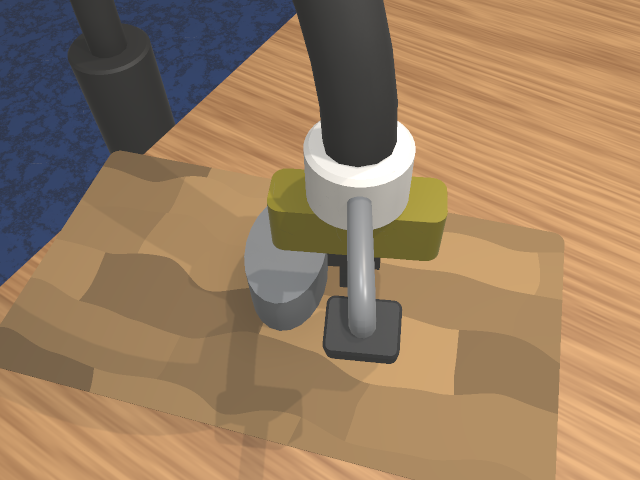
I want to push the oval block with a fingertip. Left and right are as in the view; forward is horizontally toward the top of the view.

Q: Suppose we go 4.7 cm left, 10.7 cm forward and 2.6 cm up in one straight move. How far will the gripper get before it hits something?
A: All the way
